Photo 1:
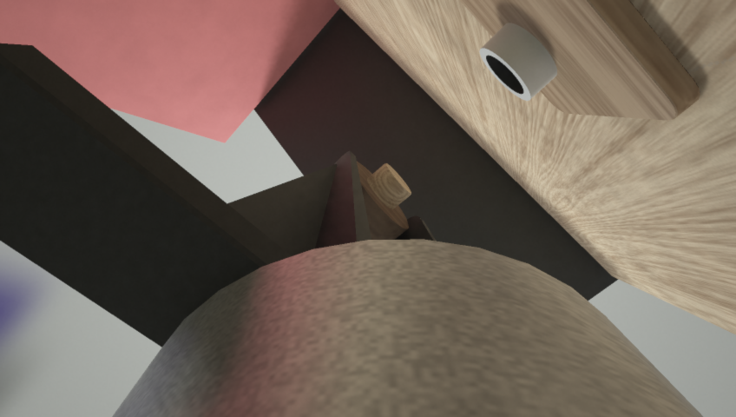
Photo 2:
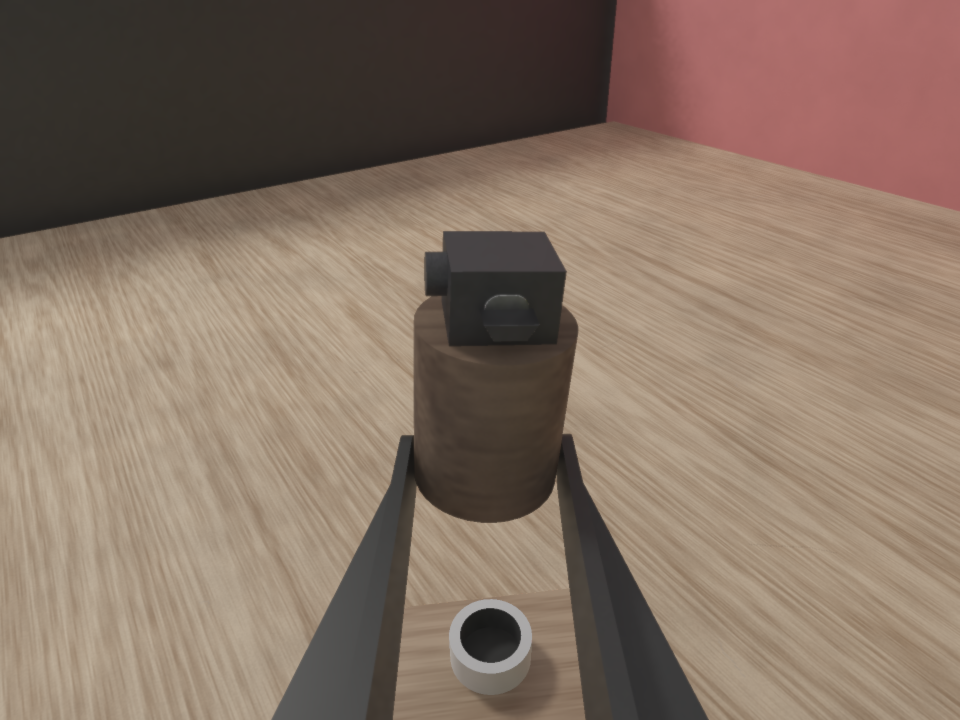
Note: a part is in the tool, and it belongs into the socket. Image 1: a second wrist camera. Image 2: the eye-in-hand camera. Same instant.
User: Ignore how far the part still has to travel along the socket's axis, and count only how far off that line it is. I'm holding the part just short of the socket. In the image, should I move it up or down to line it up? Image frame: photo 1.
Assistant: up

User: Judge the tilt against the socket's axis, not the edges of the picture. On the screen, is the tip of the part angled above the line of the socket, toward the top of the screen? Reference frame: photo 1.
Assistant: No

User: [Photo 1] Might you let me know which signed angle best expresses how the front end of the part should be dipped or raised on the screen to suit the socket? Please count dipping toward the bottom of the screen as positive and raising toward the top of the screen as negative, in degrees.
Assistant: -4°

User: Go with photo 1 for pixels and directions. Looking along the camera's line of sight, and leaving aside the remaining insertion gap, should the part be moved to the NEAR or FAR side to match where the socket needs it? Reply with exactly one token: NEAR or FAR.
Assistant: NEAR

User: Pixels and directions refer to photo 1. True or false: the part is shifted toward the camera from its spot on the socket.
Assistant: False

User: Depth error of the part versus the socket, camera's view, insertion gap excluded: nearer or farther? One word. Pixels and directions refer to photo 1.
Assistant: farther
